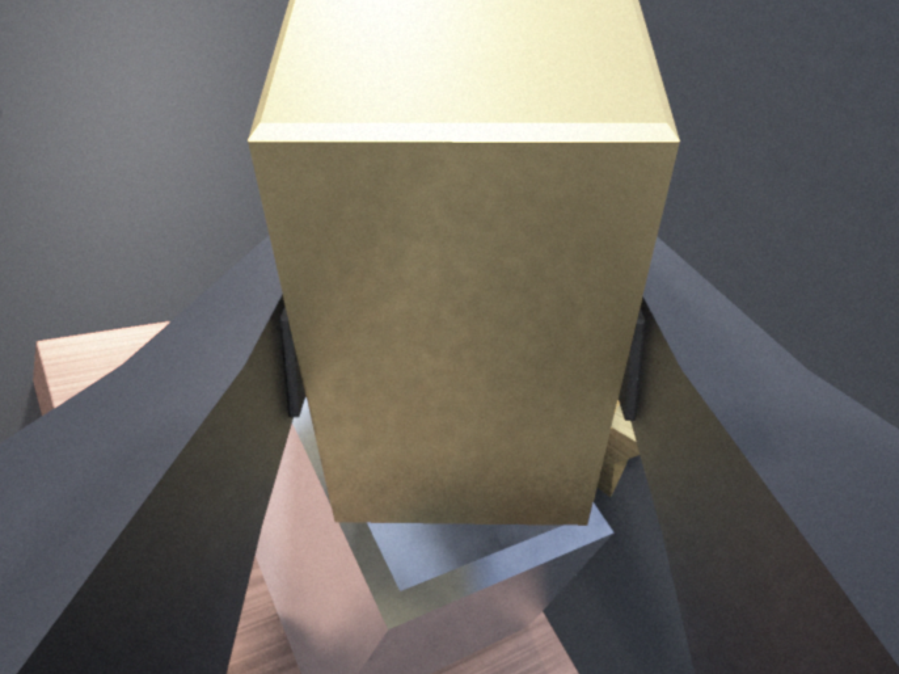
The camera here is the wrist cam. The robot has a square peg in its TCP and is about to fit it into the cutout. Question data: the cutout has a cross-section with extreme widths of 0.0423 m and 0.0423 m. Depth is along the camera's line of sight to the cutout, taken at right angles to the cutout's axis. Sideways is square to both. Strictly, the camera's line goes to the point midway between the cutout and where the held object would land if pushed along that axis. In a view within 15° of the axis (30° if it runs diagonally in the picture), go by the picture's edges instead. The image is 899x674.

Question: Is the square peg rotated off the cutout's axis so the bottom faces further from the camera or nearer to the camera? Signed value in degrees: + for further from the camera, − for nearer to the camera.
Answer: +15

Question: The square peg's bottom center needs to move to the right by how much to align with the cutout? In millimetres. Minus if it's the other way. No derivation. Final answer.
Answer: +0.5

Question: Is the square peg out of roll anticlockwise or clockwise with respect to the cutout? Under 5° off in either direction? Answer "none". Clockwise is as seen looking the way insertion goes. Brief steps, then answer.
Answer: Across its bottom, its midline runs from (354, 417) to (568, 420)
Matched to the cutout, that would run from (364, 467) to (549, 375)
So it's rolled about 31° clockwise
=> Clockwise

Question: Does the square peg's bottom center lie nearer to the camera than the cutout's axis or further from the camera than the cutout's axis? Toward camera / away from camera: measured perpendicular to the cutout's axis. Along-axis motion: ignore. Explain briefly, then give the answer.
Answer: Bottom at (461, 419), cutout at (442, 454)
Gap along the axis ≈ 15.9 mm
Pushed straight in, it lands at (431, 468)
Its miss has a component of 17.8 px nearer to the camera
Scale that way ≈ 4.08 px/mm
Offset = 17.8 / 4.08 = 4.4 mm
=> Nearer

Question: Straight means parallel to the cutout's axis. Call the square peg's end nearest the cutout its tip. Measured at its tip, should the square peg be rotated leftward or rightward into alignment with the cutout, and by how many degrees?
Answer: Leftward, 16°

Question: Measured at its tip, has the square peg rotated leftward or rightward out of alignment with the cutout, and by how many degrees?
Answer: Rightward, 16°
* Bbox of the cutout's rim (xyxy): [303, 353, 581, 591]
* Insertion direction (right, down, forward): [-0.34, 0.73, 0.60]
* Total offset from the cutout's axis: 4.4 mm
